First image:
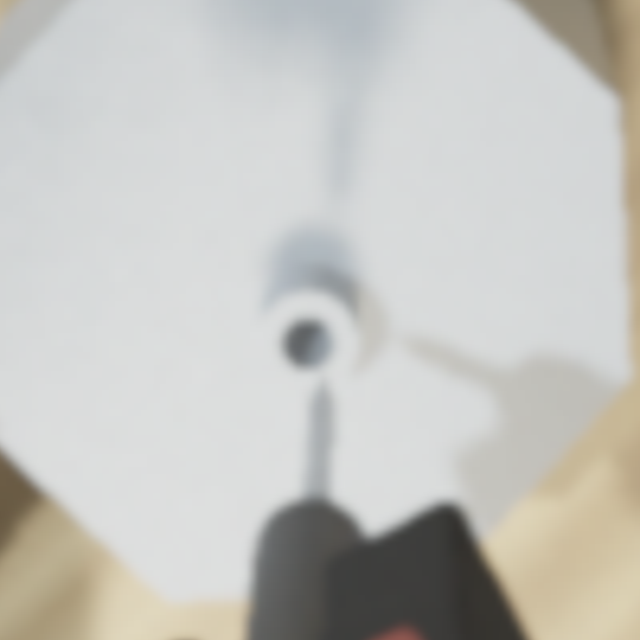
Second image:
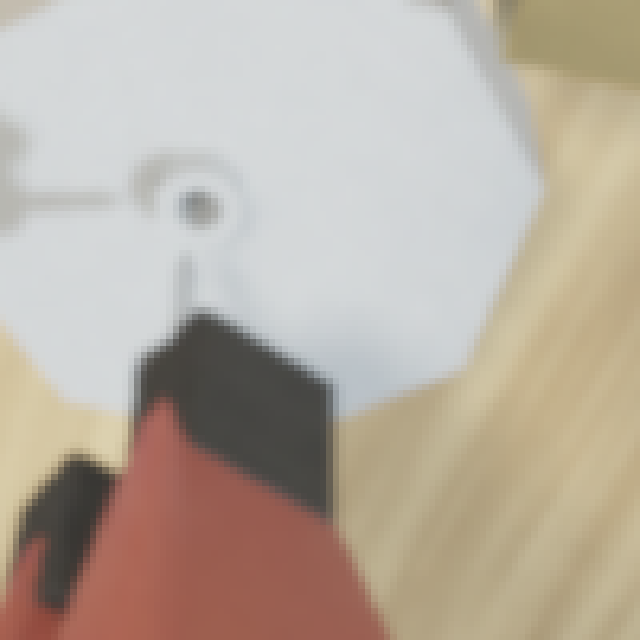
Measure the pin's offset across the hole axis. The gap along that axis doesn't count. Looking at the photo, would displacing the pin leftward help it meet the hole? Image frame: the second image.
No
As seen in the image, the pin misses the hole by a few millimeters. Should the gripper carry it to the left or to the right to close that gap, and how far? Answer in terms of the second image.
To the right, 1 mm
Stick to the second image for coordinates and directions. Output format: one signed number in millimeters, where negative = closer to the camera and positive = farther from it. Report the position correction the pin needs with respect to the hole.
-1
